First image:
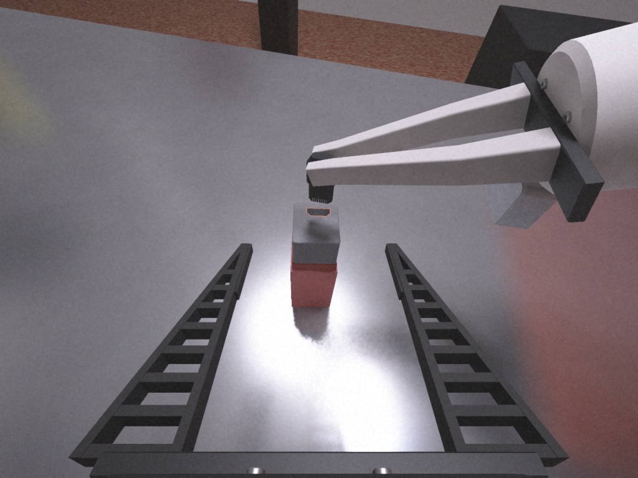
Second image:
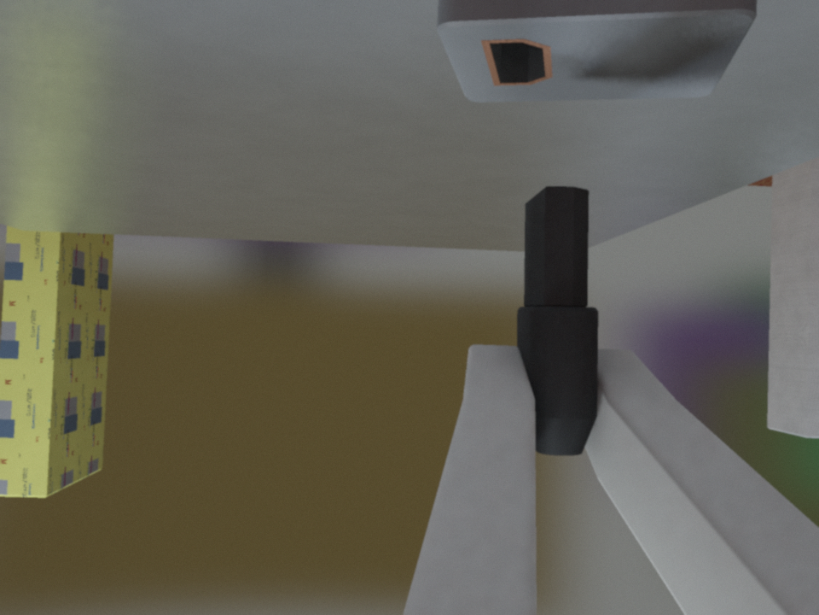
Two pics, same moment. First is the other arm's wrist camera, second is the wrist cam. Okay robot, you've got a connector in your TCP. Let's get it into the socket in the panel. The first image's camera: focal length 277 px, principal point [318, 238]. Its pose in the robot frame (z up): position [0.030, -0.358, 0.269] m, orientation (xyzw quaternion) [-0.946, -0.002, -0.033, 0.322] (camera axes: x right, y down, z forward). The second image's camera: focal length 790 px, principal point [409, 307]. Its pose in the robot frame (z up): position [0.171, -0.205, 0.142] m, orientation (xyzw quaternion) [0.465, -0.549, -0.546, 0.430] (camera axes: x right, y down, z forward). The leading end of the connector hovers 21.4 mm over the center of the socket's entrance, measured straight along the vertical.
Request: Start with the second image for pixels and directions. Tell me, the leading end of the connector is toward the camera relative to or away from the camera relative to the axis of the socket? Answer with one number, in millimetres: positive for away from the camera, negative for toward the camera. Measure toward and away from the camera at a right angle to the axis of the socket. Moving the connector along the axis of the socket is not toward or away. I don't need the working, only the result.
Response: 0
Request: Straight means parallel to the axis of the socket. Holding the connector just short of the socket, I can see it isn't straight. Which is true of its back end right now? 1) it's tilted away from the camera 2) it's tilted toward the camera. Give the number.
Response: 1
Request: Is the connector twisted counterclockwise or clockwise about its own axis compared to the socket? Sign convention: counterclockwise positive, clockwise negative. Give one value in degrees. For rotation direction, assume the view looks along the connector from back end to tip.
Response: -12
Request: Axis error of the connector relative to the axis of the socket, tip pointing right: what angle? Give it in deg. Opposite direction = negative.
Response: -1
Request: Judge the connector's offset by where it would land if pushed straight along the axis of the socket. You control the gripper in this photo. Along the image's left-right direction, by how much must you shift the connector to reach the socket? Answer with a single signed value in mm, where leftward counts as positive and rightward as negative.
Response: +7 mm
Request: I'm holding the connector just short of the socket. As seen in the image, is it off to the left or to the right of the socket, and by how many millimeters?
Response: To the right, 7 mm
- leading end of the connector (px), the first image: [320, 199]
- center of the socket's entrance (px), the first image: [318, 212]
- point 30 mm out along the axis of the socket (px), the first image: [320, 185]
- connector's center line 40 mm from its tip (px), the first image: [322, 156]
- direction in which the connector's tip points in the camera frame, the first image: [-0.03, 0.60, 0.80]
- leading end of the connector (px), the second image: [556, 195]
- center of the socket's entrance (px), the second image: [519, 63]
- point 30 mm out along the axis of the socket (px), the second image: [513, 248]
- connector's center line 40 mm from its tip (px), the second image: [553, 447]
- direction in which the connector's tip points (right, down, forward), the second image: [0.01, -1.00, 0.00]
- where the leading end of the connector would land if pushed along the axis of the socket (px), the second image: [560, 62]
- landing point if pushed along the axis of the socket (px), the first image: [318, 218]
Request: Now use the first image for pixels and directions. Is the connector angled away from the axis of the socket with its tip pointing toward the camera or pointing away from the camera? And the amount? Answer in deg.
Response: away, 1°
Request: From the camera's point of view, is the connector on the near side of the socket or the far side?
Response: The near side.
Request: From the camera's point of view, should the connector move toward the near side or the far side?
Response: Toward the far side.
